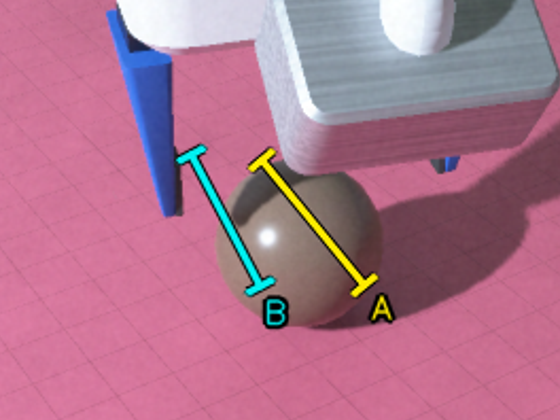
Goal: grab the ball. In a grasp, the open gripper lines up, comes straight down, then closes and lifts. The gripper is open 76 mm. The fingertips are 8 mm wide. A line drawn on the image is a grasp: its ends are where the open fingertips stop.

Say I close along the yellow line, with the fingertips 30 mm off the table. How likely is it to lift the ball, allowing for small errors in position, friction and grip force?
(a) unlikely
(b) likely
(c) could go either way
b
